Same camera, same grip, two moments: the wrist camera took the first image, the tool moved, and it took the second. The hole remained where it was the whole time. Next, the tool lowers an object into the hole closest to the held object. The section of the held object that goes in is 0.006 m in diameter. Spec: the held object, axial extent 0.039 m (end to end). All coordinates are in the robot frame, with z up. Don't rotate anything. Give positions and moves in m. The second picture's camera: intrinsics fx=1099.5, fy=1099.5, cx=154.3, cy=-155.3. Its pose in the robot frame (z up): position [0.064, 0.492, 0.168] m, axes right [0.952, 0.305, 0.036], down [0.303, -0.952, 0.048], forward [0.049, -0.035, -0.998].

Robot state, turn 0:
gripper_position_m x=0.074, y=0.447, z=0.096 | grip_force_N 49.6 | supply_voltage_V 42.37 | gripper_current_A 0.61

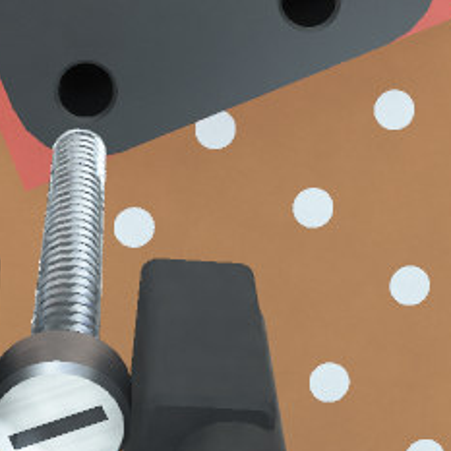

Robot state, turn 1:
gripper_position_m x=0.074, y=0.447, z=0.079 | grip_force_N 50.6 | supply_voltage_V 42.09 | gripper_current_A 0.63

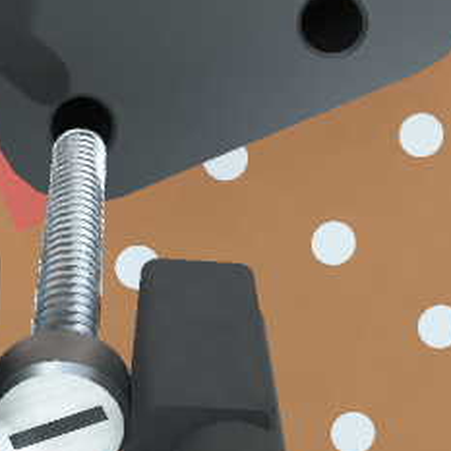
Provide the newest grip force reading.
50.6 N

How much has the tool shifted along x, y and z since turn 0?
x=0.000, y=0.000, z=-0.017
